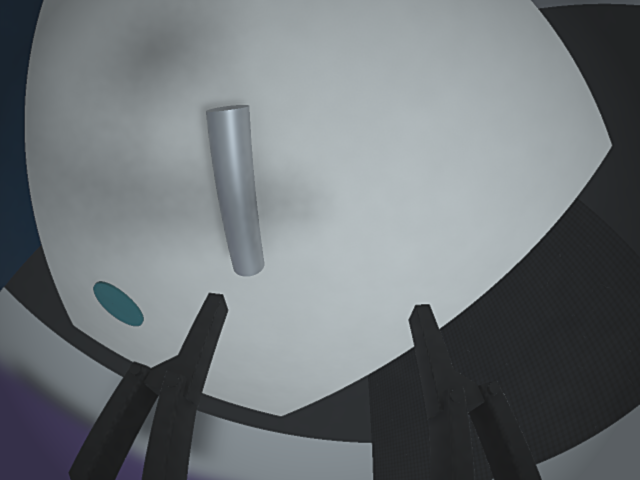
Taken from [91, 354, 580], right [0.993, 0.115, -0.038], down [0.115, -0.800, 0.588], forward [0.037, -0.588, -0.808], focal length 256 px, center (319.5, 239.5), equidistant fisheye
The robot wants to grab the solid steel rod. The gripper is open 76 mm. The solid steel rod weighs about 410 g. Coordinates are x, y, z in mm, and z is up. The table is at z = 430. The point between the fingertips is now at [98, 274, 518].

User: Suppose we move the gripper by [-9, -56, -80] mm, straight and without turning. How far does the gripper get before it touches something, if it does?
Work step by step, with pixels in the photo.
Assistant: Path of the gripper's tip: [318, 310] to [303, 271]
Height above the table: 88 mm to 8 mm
After 78 mm, a finger hits the solid steel rod at [242, 266].
Answer: About 78 mm

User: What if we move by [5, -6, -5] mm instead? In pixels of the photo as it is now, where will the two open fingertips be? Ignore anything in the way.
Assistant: [241, 303] and [414, 311]

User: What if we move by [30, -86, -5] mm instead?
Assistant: [292, 381] and [402, 382]
